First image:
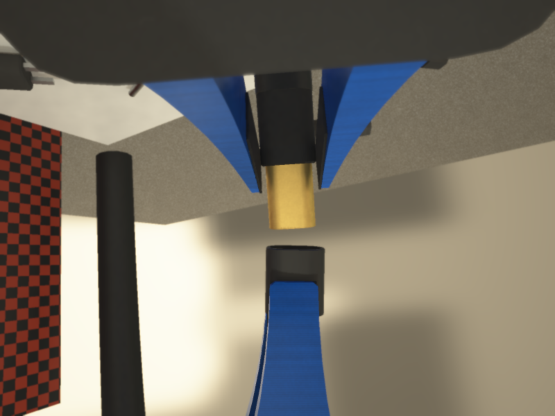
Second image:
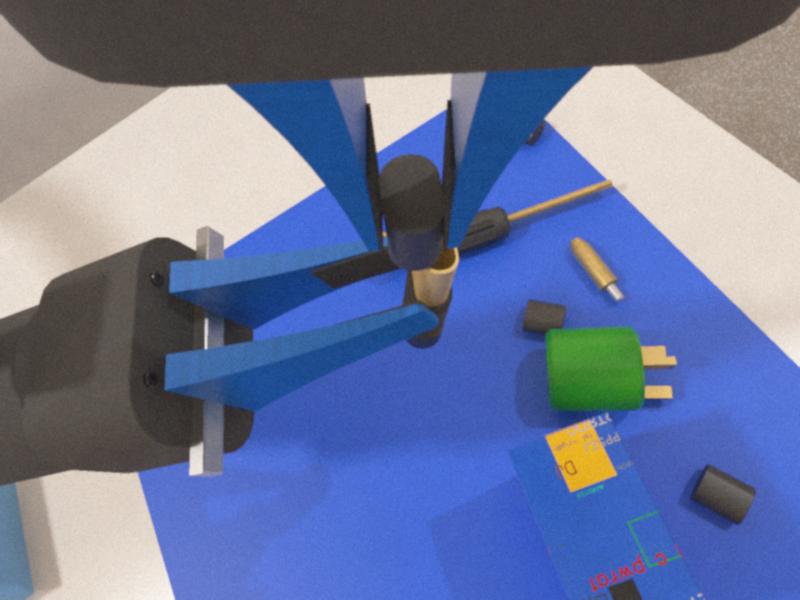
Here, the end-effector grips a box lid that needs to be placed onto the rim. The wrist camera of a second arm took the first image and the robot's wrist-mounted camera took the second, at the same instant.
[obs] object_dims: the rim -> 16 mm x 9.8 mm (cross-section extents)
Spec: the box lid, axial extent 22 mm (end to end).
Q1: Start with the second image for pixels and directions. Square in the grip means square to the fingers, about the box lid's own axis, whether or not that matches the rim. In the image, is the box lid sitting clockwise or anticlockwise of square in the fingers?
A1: anticlockwise
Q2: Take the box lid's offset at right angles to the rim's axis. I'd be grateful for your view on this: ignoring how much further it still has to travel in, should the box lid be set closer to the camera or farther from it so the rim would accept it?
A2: farther
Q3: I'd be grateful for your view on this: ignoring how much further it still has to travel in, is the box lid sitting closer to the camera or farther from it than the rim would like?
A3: closer
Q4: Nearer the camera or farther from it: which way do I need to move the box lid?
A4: Farther from it.
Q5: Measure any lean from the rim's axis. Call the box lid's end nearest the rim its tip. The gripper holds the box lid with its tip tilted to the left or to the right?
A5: The tip is tilted to the right.
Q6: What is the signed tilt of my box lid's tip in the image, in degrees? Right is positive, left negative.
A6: 4°
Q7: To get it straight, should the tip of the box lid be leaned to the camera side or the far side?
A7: Lean it 6° to the camera side.
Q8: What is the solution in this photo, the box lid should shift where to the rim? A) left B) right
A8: B
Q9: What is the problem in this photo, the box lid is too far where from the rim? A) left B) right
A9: A
